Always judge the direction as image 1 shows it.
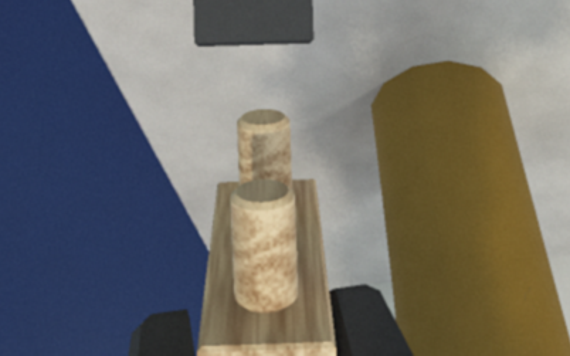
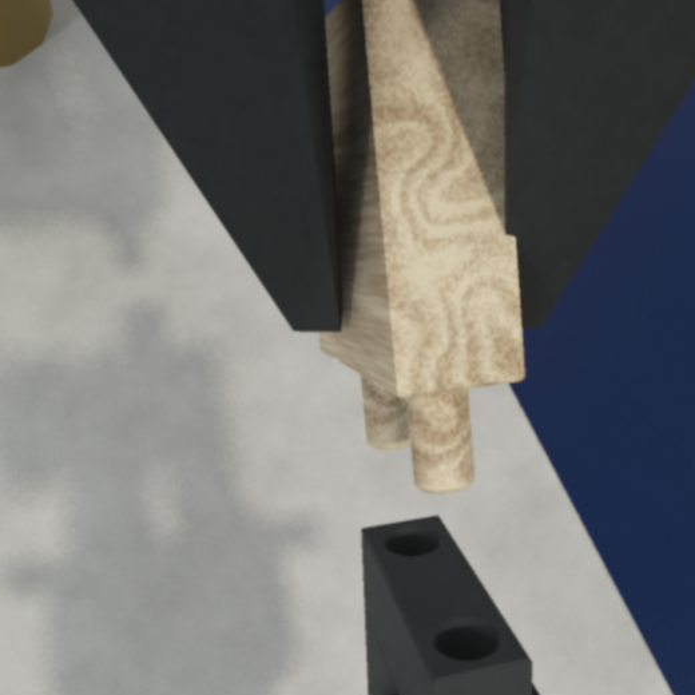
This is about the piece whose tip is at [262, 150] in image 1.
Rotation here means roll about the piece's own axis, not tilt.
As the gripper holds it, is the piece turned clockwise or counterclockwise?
Clockwise
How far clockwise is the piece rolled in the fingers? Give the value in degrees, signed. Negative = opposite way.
17.4
